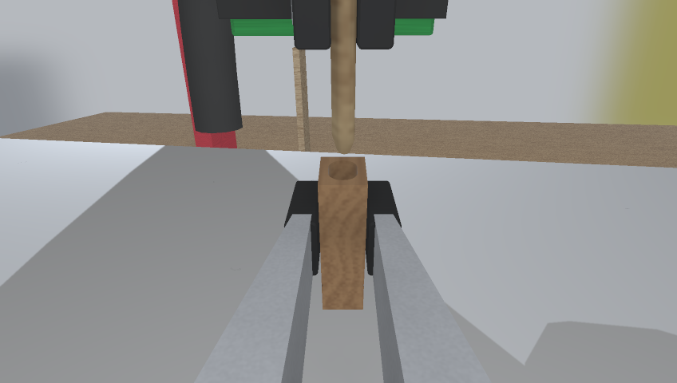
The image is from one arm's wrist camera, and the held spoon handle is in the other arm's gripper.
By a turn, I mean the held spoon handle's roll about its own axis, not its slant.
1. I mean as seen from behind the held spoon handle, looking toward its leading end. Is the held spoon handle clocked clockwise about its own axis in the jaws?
No
